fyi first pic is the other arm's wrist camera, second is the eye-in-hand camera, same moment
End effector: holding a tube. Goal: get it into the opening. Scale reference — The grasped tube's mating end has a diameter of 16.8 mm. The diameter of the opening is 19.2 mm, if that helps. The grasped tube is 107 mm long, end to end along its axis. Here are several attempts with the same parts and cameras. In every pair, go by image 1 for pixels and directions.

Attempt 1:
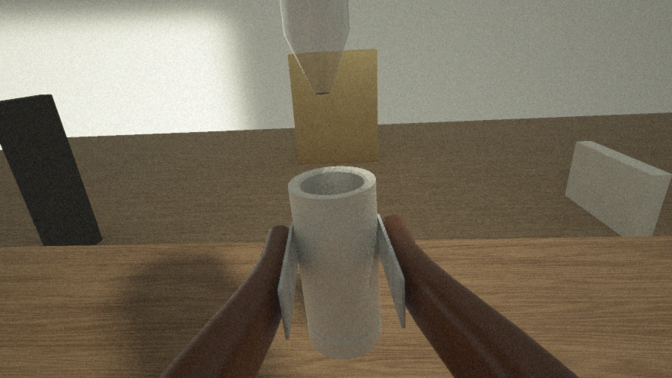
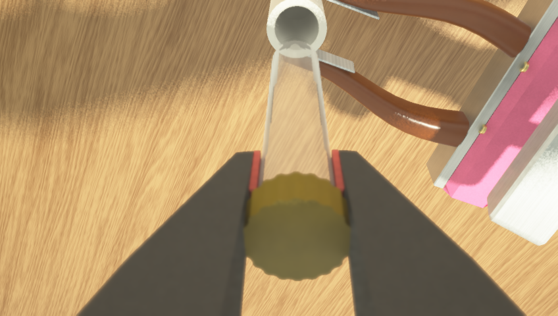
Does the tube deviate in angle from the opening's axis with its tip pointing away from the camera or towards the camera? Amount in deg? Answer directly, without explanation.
0°
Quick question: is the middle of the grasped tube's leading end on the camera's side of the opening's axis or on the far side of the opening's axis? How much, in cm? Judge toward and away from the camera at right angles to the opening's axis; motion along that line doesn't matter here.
0.07 cm to the far side
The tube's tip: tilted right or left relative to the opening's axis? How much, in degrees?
0°

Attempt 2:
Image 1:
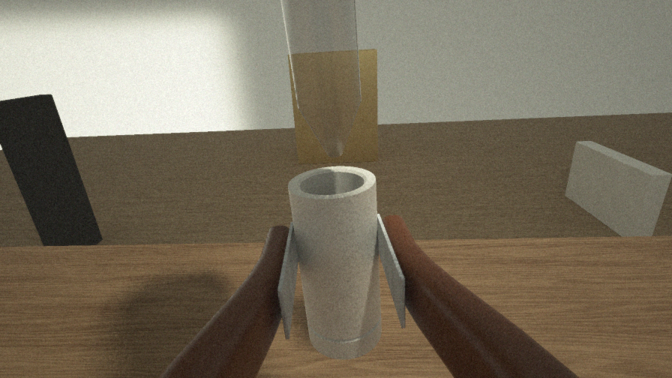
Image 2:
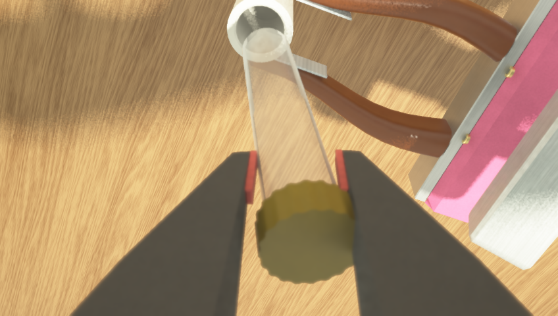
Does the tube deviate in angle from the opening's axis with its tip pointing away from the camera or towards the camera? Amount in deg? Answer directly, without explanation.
9° away
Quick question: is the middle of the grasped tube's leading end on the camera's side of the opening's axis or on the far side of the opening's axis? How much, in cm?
0.08 cm to the camera's side
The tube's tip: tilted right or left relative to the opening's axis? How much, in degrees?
1° right

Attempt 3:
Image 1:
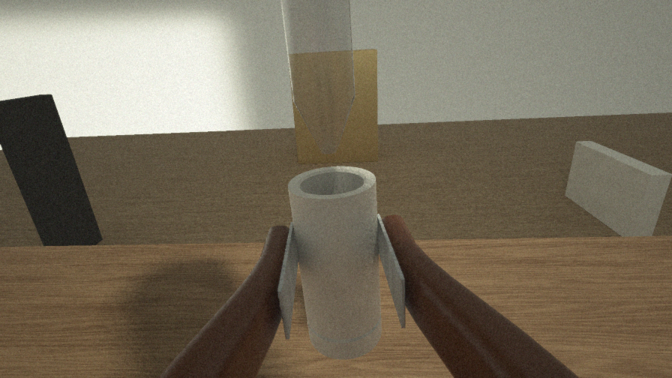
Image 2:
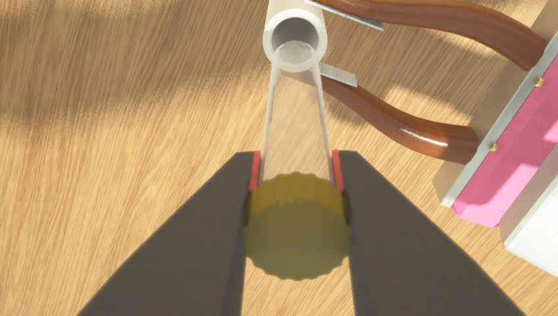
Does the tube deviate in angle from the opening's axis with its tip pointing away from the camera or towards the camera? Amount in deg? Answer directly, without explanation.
0°
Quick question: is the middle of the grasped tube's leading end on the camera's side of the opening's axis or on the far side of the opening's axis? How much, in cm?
0.00 cm
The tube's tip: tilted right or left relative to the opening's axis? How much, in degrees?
0°

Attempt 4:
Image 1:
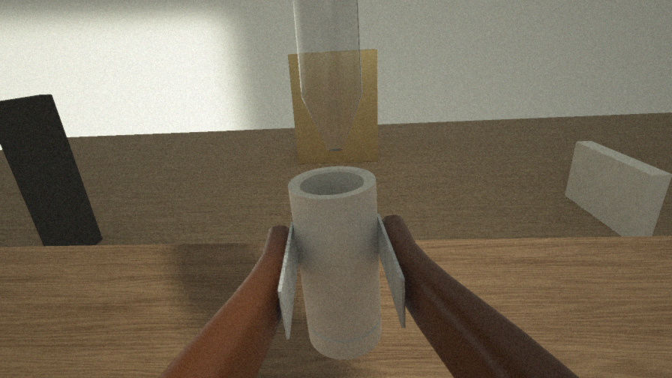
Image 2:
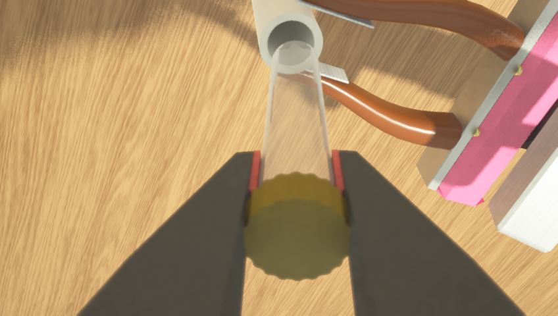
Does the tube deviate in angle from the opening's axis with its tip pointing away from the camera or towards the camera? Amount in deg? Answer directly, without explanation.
8° towards
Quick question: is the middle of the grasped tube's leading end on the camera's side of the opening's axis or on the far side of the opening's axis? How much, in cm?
0.03 cm to the far side
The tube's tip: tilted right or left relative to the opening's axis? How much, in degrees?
1° left
